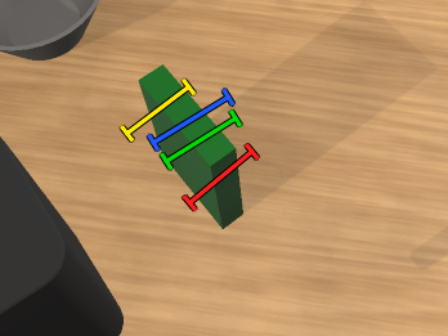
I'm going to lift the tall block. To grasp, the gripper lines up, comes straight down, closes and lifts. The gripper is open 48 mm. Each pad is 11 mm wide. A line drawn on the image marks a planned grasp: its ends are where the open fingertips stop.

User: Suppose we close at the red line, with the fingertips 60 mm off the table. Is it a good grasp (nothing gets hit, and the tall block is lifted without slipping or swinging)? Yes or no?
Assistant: Yes
